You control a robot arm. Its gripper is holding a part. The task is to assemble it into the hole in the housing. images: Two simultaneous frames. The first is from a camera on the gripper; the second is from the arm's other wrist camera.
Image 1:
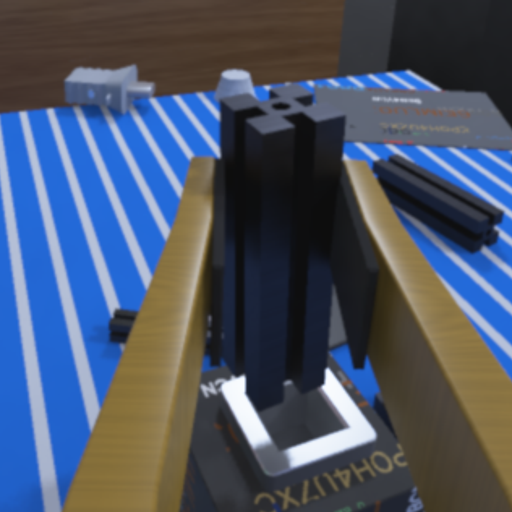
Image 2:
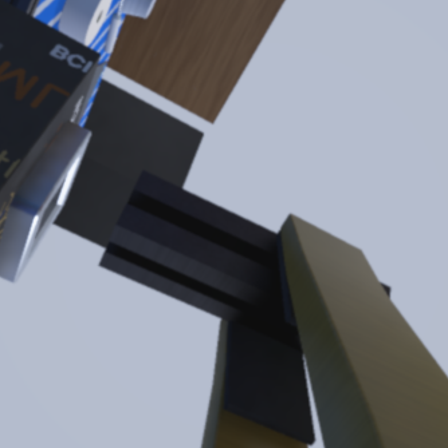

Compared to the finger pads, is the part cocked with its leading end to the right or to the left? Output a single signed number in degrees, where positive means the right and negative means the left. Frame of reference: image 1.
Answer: 2
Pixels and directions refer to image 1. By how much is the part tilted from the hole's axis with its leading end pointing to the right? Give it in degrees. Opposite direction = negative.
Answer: 2
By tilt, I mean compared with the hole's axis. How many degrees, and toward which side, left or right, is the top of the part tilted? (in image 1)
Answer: 2 degrees, left
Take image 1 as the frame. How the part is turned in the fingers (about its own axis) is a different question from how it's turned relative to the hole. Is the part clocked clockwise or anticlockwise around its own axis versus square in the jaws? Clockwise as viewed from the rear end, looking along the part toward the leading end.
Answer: Anticlockwise
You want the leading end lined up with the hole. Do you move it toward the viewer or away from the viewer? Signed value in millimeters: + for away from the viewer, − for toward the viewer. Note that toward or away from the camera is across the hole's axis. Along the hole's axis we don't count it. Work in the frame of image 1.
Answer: 4.2
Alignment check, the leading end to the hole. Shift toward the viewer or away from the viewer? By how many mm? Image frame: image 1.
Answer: Away, 4.2 mm
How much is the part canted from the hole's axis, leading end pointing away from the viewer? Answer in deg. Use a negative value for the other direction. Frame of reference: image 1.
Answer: 1
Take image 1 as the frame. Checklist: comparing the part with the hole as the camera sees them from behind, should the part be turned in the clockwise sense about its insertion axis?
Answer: Yes
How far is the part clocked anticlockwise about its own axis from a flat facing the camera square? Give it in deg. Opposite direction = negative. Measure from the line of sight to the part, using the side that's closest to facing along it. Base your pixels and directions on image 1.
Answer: 31
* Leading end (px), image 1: (273, 372)
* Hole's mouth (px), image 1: (295, 409)
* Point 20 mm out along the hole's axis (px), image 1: (301, 355)
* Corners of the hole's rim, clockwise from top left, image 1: (247, 393), (310, 374), (346, 426), (279, 449)
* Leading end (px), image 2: (120, 218)
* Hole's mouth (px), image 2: (53, 207)
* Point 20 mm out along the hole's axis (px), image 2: (122, 240)
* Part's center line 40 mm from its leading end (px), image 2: (254, 278)
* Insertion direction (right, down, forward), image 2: [-0.87, -0.44, -0.22]
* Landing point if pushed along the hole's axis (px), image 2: (60, 189)
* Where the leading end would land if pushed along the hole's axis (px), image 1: (269, 418)
